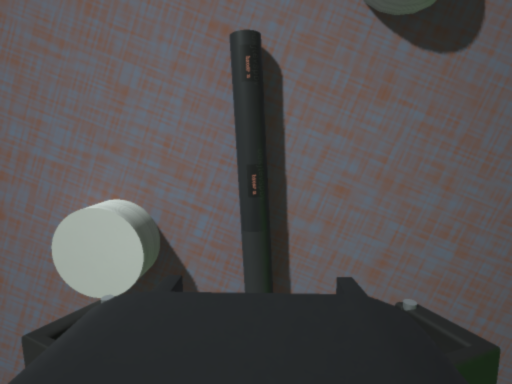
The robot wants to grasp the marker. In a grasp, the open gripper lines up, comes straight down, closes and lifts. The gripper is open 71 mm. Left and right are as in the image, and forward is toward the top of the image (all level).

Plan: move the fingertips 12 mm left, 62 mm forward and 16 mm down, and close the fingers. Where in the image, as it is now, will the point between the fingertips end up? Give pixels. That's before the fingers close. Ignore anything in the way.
(235, 150)

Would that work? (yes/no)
no

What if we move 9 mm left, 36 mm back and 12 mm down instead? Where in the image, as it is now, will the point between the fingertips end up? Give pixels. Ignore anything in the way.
(241, 340)

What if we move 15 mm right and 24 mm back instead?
(290, 333)
